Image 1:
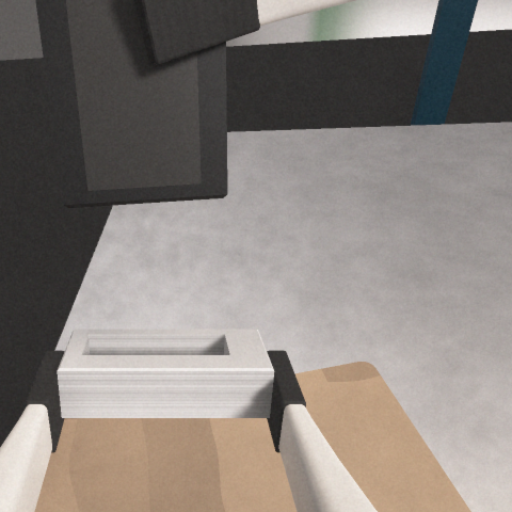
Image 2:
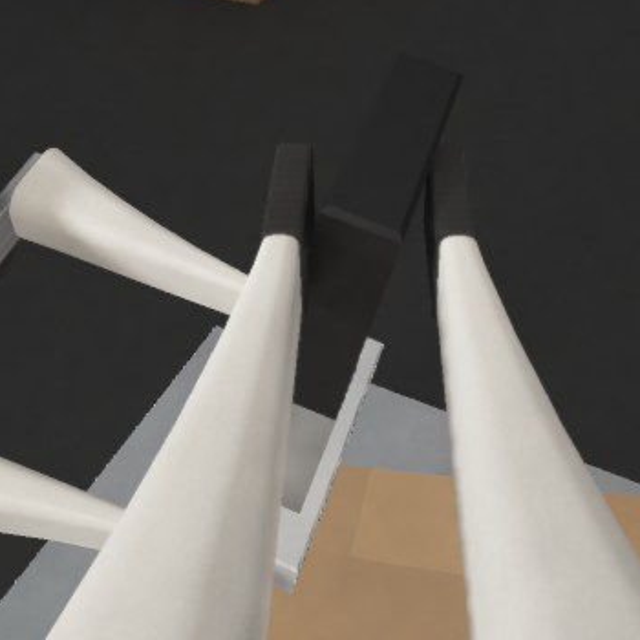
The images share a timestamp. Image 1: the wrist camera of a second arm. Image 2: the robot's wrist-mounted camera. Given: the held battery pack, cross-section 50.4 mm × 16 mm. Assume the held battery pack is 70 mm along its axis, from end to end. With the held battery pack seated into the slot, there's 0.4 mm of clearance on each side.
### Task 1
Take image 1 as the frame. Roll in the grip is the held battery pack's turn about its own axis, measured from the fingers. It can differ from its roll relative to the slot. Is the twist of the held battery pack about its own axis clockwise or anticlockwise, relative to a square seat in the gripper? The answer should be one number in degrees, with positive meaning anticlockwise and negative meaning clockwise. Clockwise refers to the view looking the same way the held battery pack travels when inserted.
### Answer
-17

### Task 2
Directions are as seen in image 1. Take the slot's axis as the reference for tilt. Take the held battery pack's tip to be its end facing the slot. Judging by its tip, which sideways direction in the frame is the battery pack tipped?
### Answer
Right

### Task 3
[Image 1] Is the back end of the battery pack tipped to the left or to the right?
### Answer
left

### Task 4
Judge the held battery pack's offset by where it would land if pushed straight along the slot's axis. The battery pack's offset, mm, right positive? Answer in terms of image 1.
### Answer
-3 mm

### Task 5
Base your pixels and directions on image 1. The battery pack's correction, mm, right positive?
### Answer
3 mm

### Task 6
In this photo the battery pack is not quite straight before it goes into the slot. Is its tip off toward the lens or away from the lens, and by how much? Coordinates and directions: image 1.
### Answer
Toward the lens, 2°

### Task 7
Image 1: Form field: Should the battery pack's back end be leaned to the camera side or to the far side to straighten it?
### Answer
The back end should be leaned 2° to the camera side.

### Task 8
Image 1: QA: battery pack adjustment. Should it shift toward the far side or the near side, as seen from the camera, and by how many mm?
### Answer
Near side, 1 mm

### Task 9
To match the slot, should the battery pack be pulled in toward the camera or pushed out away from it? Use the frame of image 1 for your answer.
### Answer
Pulled in

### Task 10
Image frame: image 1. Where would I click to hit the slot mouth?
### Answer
(156, 344)

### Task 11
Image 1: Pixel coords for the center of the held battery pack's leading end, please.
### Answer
(146, 199)

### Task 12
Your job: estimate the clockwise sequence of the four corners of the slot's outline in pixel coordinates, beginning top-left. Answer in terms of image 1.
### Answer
(88, 334), (224, 334), (230, 354), (81, 354)

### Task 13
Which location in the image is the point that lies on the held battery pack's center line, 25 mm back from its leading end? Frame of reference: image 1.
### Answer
(139, 115)

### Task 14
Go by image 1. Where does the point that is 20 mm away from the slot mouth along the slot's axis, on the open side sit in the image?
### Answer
(155, 292)

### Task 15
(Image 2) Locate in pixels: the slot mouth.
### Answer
(306, 417)

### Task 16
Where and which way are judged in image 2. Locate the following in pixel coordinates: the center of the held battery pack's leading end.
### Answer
(337, 323)

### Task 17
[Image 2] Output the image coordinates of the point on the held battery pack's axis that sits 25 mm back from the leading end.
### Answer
(356, 264)

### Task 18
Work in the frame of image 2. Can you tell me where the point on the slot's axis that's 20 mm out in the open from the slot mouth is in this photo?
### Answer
(314, 386)

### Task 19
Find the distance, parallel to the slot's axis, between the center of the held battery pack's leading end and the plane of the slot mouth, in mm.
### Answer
51 mm

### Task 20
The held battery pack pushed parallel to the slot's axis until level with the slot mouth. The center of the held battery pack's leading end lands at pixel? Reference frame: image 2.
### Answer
(314, 410)

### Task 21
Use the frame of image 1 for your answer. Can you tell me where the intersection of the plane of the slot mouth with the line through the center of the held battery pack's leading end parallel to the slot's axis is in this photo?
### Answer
(148, 342)
